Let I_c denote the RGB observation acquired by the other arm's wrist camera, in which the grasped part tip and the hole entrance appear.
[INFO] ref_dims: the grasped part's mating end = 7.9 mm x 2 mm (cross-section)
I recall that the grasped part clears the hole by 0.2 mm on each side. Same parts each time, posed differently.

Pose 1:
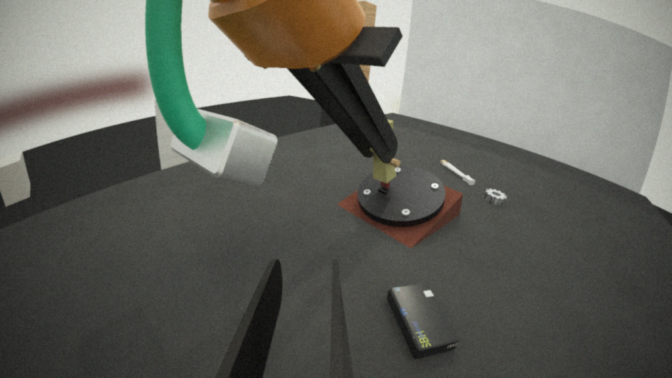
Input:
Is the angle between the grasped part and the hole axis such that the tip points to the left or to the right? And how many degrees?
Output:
1° right
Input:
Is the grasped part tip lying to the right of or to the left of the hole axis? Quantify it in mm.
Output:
3 mm right
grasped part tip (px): (385, 186)

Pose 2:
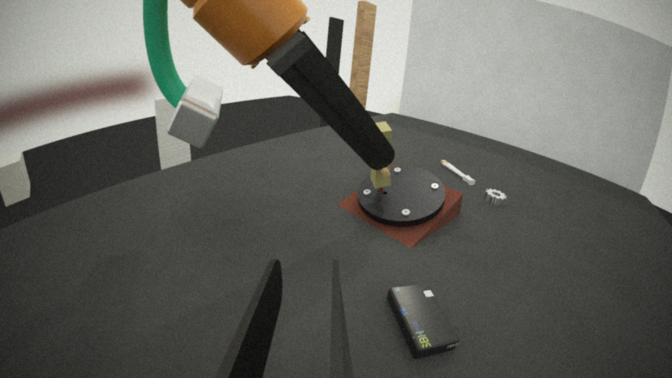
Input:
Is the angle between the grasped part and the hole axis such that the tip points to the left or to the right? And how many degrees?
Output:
2° left
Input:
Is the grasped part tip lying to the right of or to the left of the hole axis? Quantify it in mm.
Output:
1 mm left
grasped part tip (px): (380, 190)

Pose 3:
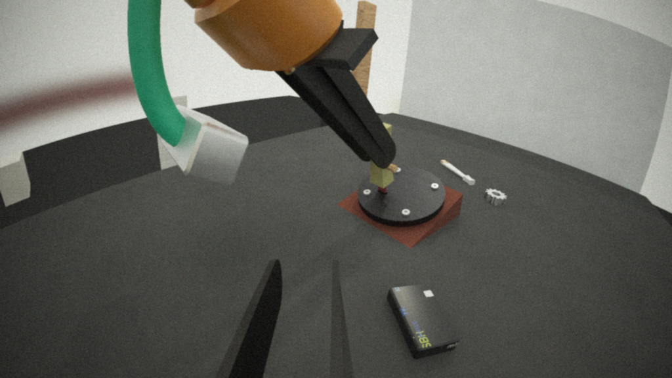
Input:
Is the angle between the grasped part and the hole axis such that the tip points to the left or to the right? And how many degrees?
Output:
0°
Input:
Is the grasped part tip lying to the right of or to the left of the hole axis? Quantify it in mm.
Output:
0 mm
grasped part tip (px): (382, 190)

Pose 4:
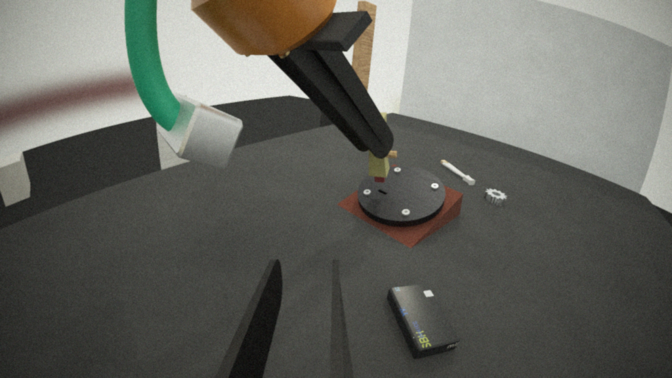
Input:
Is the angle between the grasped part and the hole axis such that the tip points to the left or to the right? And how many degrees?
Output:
0°
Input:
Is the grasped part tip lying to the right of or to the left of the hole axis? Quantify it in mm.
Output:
2 mm left
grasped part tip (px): (379, 181)
